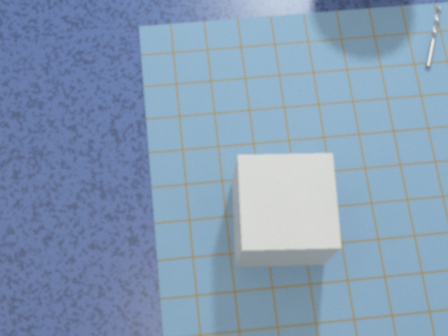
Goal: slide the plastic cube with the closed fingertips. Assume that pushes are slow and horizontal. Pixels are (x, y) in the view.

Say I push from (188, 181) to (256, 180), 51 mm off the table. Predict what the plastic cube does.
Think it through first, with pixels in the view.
In the view, it goes mostly right.
The center of mass is at (282, 211). Projected to the push's height, it's at (285, 205).
The push's line passes above the center of mass.
Pushing right, above the center of mass, turns it clockwise.
Answer: It slides, and turns clockwise by about 10° (seen from above).
